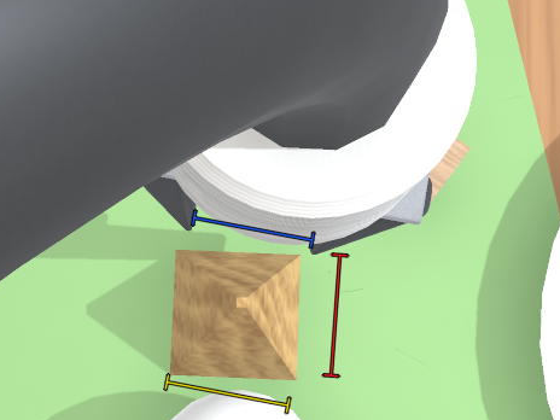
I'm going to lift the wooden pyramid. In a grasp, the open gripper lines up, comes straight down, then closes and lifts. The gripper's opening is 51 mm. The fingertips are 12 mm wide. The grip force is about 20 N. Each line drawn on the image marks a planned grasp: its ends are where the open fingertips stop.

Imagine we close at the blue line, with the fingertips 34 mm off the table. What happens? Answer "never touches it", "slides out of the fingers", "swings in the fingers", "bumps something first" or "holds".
never touches it
